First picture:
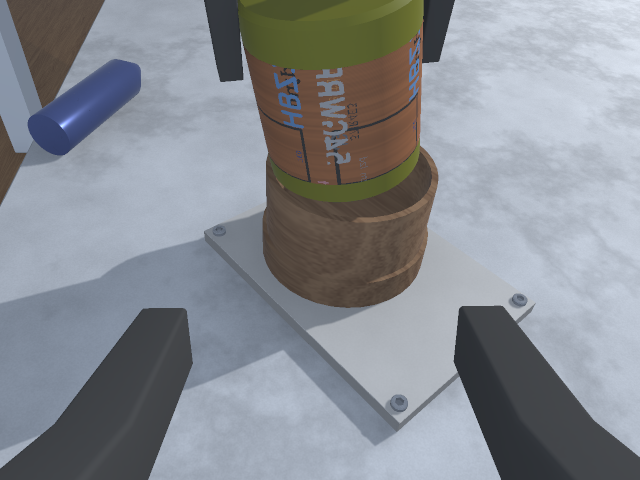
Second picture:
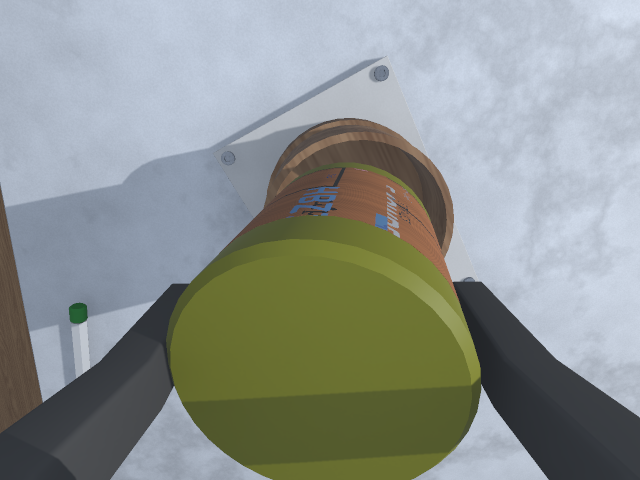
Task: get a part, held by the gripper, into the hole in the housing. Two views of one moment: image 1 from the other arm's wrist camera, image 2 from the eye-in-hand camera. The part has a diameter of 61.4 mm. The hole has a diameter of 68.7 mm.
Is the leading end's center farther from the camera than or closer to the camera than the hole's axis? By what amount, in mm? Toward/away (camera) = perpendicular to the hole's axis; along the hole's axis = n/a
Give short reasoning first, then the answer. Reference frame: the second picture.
The second picture: leading end at [347, 244], hole at [358, 231]
The first picture: leading end at [344, 155], hole at [352, 165]
Let g be the gap along the axis, d the offset away from the second picture's camera, and s the offset to the right in the second picture
s ≈ -5.3 mm
In the second picture it looks 3.3 mm out along the axis: 0.37 g + 0.93 d + 0.05 s = 3.3
In the first picture it looks 3.8 mm out along the axis: 0.82 g - 0.46 d + 0.34 s = 3.8
Solving: g = 7.3 mm, d = 0.9 mm
=> 0.9 mm farther
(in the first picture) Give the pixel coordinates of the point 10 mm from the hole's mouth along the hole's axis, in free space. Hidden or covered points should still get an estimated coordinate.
[354, 145]
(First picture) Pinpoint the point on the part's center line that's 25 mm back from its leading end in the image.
[339, 103]
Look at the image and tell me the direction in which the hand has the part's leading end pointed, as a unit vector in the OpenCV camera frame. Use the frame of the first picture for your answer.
[0.12, 0.68, 0.73]
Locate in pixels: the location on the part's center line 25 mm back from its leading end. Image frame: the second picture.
[339, 277]
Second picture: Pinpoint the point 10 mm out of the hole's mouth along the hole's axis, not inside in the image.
[361, 241]
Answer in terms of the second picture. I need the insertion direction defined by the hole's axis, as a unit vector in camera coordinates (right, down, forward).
[-0.03, -0.36, 0.93]
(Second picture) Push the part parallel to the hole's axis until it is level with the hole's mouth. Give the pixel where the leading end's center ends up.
[345, 237]
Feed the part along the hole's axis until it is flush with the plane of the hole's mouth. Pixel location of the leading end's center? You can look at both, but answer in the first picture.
[343, 169]
